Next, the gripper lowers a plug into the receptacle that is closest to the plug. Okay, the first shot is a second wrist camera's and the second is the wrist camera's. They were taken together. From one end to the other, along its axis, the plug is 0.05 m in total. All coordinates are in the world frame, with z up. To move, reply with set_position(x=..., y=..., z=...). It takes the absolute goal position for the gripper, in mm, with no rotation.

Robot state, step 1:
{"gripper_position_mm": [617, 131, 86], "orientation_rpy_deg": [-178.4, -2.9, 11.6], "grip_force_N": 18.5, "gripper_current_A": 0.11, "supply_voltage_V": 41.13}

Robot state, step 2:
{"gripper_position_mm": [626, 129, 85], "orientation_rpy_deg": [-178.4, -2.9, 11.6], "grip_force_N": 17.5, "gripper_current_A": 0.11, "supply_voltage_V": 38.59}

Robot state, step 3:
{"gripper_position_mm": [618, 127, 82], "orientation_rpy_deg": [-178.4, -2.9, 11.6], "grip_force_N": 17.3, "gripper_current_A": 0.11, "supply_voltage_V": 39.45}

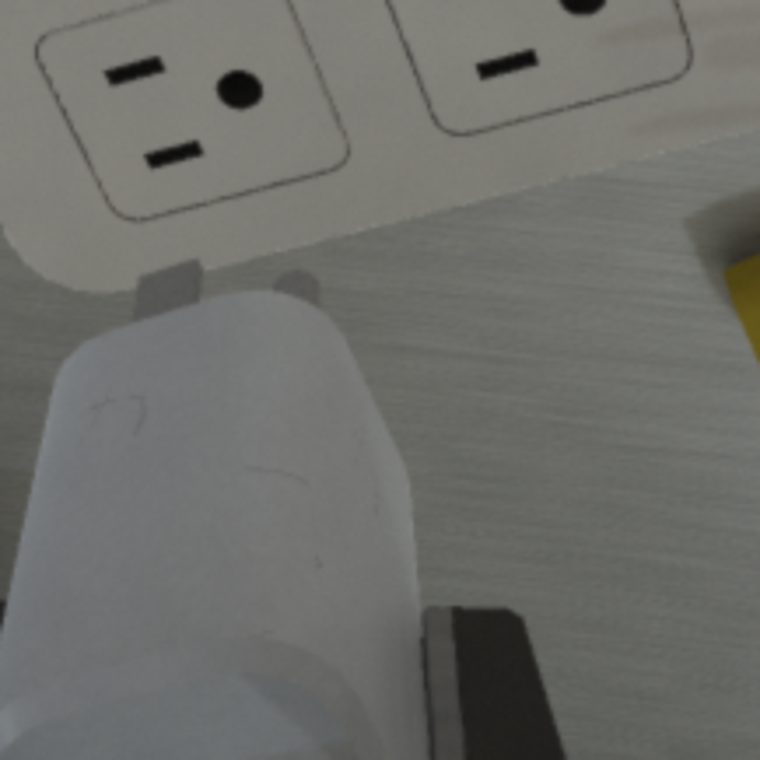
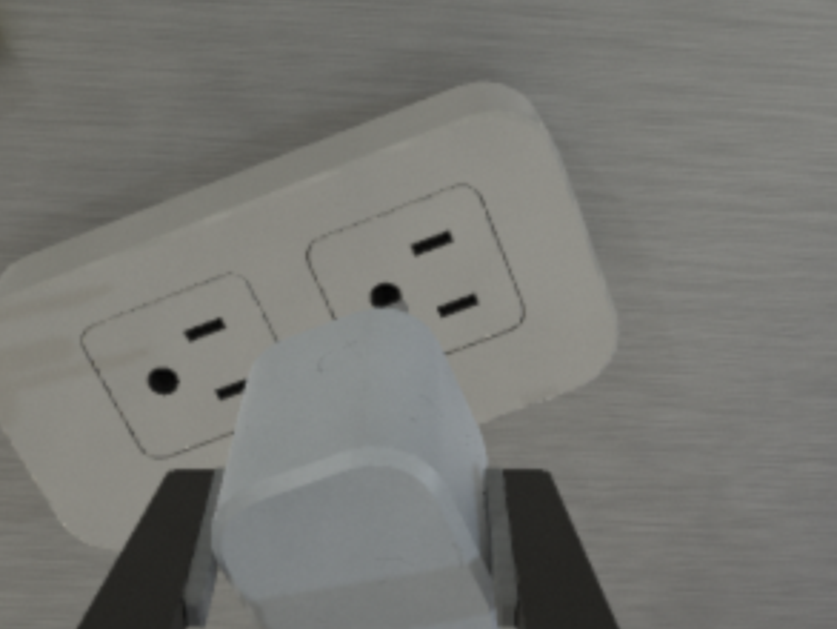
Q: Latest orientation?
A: [-178.4, -2.9, 11.6]
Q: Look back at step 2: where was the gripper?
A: [626, 129, 85]
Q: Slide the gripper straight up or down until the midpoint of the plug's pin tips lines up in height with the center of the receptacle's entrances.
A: set_position(x=618, y=127, z=52)
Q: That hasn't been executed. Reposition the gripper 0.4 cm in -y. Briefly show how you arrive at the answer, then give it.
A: Now at [618, 127, 82]
Move by [0, -4, 0]
x: 618 + 0 = 618
y: 127 - 4 = 123
z: 82 + 0 = 82
Answer: set_position(x=618, y=123, z=82)
